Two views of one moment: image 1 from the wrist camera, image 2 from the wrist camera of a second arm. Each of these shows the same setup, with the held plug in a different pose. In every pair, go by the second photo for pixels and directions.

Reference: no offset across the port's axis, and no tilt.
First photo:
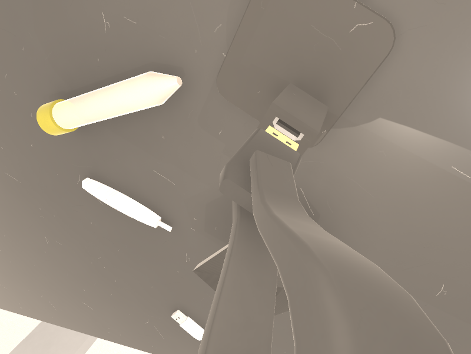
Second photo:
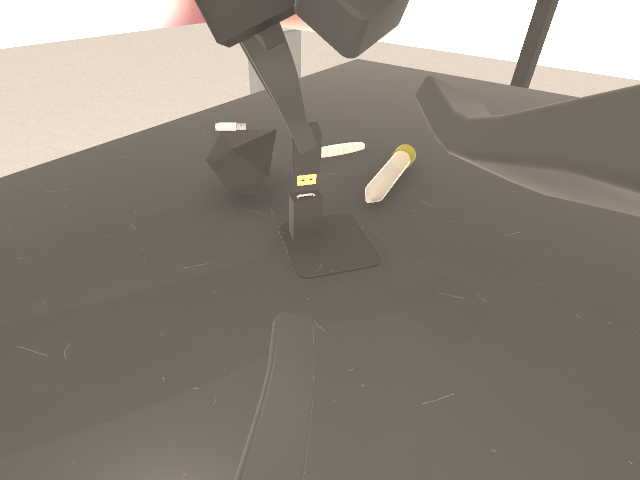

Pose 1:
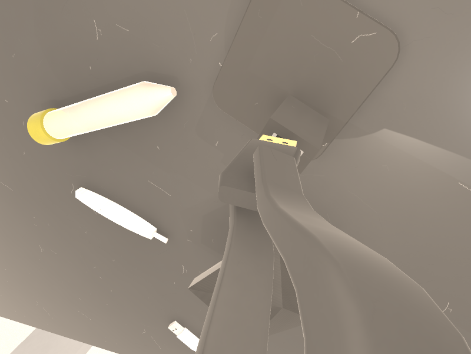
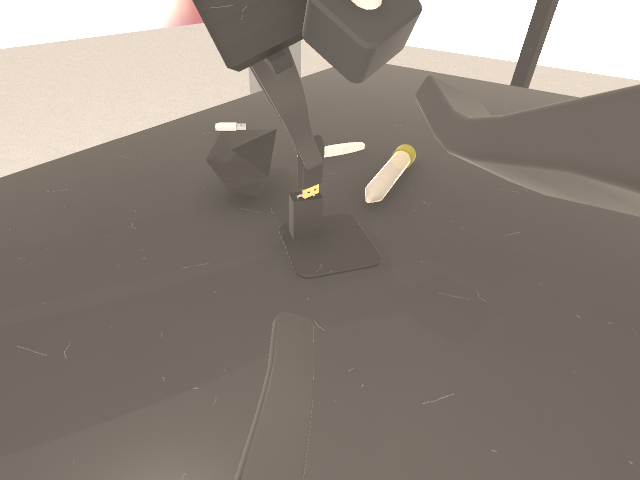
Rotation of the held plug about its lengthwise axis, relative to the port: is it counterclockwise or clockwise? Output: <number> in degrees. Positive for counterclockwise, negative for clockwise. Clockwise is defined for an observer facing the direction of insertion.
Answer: +24
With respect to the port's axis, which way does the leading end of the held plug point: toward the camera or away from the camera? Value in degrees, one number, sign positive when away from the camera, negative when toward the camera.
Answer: +2
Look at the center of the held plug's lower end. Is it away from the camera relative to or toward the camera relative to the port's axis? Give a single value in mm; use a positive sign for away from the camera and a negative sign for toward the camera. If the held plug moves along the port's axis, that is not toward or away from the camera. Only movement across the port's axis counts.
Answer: +0.9
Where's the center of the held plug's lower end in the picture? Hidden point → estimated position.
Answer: (309, 194)
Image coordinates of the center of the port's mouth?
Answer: (305, 195)
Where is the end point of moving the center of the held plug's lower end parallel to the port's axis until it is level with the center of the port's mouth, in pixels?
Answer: (309, 195)
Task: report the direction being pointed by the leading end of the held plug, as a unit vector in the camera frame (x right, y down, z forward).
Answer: [-0.05, 0.78, 0.63]

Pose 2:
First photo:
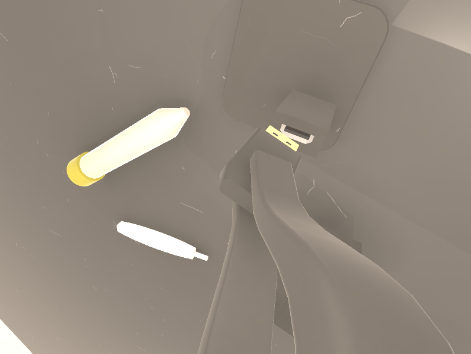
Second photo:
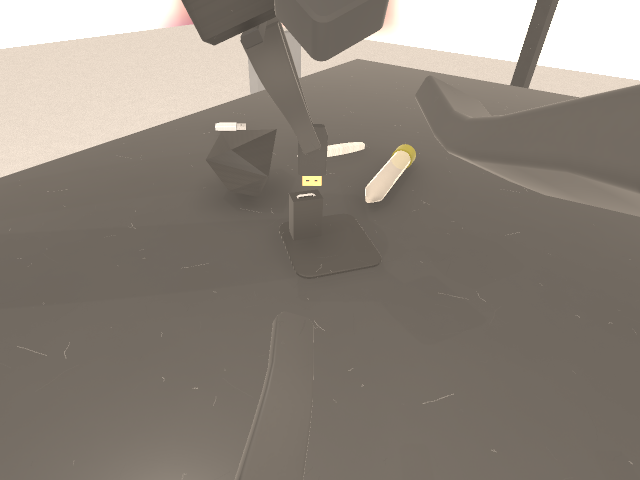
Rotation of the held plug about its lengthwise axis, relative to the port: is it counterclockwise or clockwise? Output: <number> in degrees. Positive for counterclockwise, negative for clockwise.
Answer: -15
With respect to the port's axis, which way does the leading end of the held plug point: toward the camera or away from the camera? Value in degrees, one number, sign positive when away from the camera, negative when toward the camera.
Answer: 0
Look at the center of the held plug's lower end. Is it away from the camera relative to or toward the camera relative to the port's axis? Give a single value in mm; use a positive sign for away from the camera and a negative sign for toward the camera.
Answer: +1.3
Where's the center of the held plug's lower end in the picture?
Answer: (311, 184)
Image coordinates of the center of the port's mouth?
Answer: (305, 195)
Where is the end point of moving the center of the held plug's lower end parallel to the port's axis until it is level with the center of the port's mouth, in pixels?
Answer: (311, 194)
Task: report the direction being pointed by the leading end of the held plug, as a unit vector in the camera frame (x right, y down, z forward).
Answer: [-0.04, 0.80, 0.60]

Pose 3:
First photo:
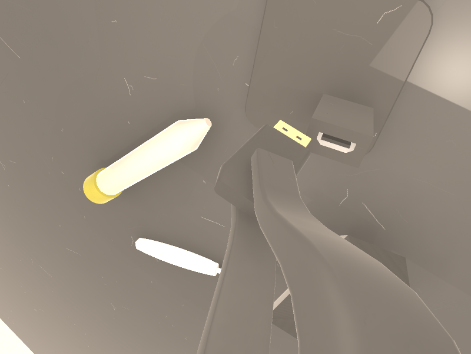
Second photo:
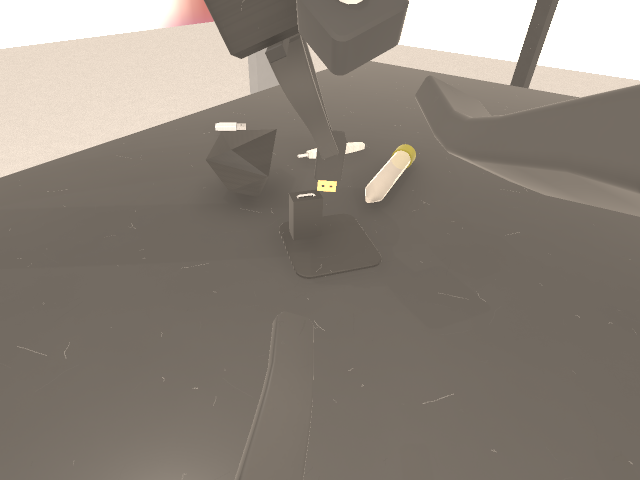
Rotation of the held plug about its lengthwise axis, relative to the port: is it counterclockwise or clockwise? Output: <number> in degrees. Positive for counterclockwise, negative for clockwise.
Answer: -11
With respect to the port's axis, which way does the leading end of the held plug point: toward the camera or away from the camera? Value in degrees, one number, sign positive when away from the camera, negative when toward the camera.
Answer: -9
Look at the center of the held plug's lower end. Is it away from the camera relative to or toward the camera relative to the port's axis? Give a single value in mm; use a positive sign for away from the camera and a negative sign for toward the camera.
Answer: +5.6
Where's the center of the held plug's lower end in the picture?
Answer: (325, 190)
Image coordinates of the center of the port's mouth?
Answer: (305, 195)
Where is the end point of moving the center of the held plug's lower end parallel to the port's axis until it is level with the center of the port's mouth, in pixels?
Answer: (325, 192)
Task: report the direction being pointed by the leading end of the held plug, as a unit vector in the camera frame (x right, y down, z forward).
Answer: [-0.12, 0.88, 0.46]
